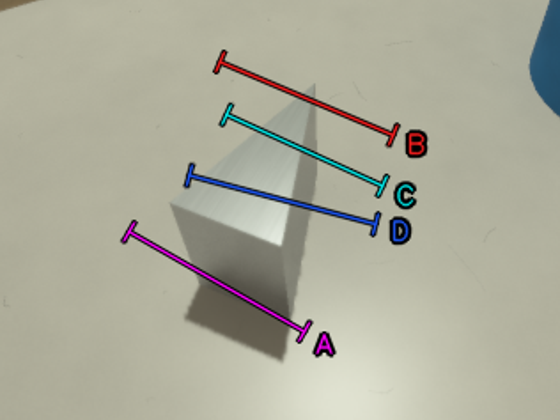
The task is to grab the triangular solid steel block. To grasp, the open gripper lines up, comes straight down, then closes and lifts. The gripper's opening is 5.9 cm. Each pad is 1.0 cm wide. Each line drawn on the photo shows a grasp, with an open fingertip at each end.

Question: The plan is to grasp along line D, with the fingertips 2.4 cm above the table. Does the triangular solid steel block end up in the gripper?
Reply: Yes.
